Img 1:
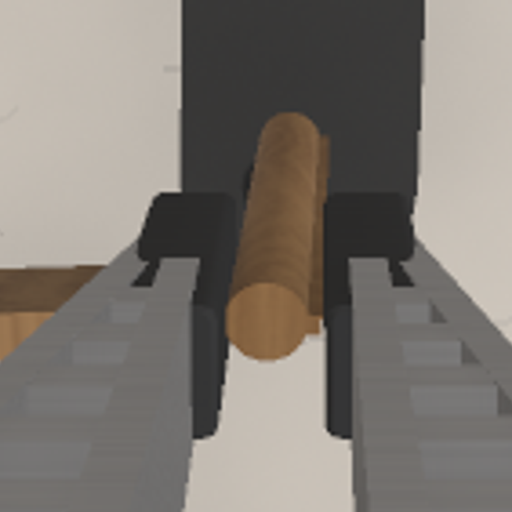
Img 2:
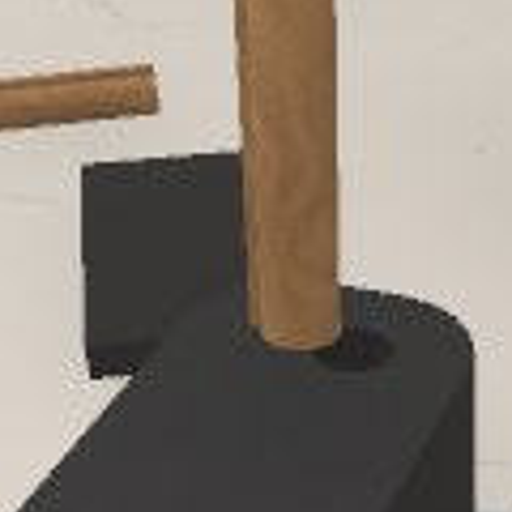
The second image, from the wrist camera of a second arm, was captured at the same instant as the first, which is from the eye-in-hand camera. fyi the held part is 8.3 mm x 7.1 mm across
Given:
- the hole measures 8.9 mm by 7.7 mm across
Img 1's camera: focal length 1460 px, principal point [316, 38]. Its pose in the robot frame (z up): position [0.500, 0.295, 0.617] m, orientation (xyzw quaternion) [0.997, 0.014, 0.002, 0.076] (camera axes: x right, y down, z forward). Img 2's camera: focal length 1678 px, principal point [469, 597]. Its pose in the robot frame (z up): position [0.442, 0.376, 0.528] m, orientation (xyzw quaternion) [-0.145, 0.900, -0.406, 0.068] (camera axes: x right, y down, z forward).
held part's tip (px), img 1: [289, 140]
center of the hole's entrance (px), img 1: [272, 188]
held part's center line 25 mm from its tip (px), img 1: [280, 210]
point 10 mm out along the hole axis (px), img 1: [270, 209]
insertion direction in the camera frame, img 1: [0.00, -0.15, 0.99]
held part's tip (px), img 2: [301, 330]
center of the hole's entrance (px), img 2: [355, 346]
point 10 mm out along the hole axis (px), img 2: [349, 255]
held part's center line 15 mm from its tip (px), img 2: [296, 175]
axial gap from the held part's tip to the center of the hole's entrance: 6.0 mm
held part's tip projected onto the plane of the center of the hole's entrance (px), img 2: [305, 385]
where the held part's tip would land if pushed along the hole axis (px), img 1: [290, 130]

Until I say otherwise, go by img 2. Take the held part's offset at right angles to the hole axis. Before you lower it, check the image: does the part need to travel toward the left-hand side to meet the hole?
No

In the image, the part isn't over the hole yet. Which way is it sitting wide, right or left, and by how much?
Left, 4.9 mm

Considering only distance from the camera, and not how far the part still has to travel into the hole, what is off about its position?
It is too close to the camera

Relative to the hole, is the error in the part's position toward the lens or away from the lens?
Toward the lens

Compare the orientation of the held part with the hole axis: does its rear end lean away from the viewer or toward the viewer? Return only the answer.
away

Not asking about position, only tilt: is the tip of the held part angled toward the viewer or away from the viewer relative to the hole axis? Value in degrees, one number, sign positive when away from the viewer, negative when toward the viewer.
-3

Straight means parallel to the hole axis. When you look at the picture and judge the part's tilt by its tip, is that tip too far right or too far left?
The tip is too far left.

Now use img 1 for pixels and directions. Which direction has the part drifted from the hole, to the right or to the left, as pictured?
It has drifted to the right.

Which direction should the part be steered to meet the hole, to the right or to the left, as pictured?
It should be steered to the left.
